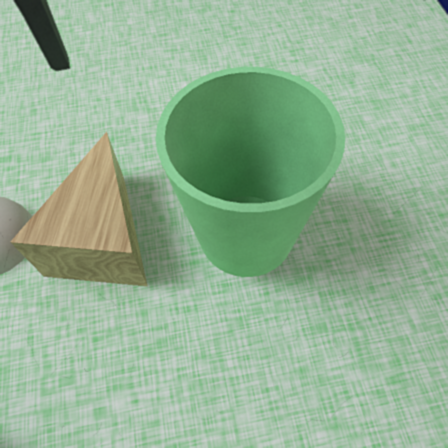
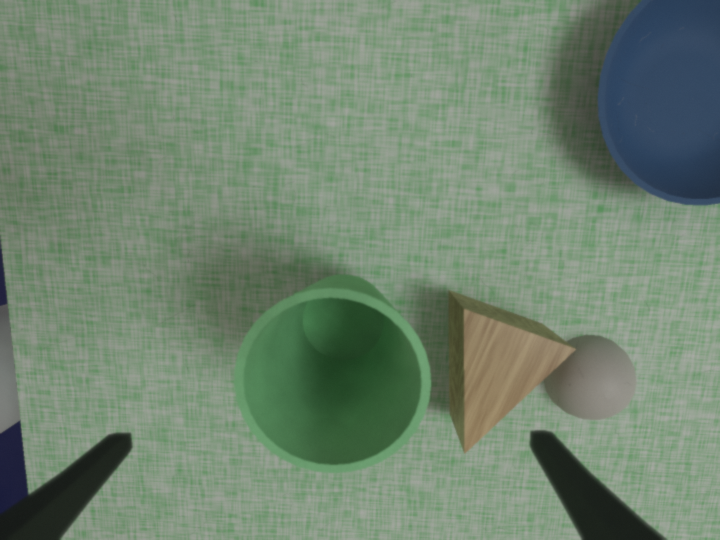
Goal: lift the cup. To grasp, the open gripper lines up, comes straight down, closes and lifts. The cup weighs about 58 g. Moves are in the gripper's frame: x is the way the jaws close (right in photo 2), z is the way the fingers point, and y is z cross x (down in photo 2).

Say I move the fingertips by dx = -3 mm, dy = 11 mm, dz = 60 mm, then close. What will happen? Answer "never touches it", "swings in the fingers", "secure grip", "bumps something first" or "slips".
secure grip
